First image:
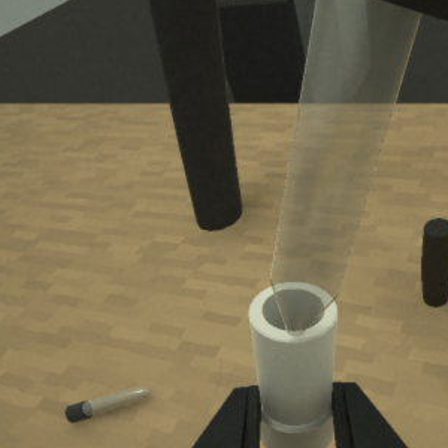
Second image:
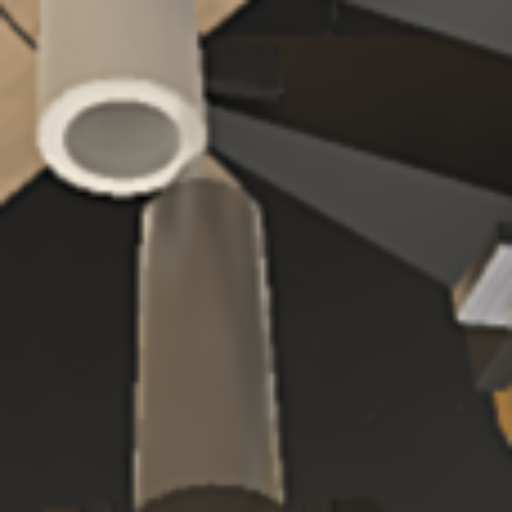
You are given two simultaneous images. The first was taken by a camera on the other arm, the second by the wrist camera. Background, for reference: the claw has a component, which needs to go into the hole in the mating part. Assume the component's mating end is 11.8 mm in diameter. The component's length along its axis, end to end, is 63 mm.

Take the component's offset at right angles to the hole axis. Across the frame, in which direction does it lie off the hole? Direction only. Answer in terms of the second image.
right
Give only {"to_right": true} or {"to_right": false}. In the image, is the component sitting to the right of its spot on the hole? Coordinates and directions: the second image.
{"to_right": true}
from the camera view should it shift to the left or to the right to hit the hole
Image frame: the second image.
to the left
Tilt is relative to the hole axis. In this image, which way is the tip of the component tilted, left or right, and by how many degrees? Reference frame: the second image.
Right, 2.5 degrees
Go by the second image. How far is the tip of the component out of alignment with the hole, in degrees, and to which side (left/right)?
2.5 degrees, right
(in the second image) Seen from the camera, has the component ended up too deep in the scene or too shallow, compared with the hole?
Too deep
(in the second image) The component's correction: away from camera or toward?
Toward the camera.
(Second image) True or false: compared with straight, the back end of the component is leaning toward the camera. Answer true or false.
true
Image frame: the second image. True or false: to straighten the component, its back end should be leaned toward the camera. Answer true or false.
false
